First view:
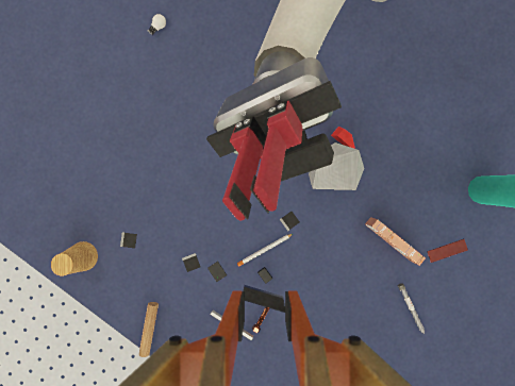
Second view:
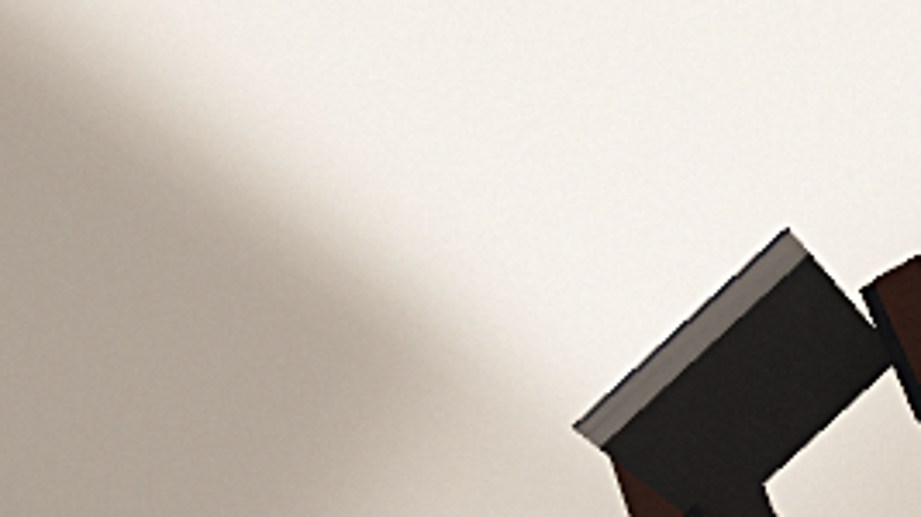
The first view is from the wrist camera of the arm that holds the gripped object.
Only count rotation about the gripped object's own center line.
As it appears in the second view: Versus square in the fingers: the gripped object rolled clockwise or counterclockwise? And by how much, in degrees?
17° counterclockwise
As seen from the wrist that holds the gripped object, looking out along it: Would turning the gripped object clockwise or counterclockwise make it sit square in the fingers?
Counterclockwise
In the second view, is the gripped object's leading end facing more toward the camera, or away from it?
Toward
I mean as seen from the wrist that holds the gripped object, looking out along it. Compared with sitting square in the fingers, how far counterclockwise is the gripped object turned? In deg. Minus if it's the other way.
-17
